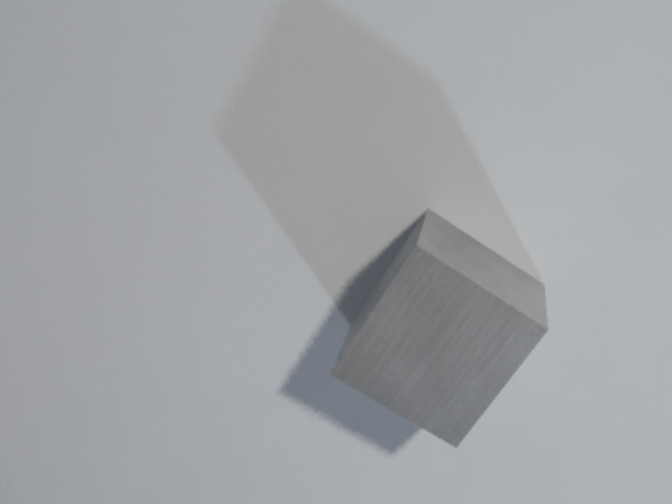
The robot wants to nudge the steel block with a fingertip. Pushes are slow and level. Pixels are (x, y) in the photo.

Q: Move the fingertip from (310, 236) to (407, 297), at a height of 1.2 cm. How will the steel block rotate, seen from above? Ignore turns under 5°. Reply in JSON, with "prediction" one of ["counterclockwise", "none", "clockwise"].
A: {"prediction": "none"}
